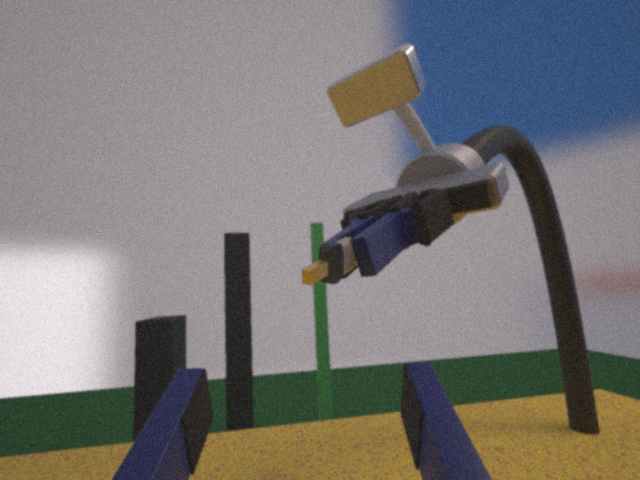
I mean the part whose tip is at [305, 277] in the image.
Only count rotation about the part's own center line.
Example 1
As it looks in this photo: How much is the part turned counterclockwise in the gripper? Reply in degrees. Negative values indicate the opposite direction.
-15
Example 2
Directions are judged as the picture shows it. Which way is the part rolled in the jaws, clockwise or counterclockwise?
Clockwise
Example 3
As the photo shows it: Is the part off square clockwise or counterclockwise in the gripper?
Clockwise
